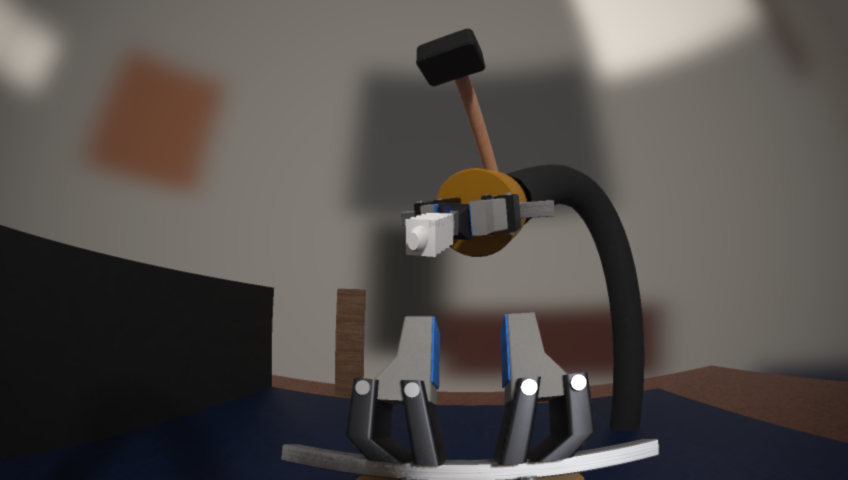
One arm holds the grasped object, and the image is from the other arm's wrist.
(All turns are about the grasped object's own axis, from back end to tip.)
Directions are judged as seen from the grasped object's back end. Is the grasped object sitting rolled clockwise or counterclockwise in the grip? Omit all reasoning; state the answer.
counterclockwise
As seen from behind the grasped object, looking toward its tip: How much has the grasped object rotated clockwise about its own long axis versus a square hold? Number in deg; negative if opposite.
-6
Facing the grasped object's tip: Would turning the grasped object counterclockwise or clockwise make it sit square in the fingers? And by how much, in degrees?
counterclockwise, 6°
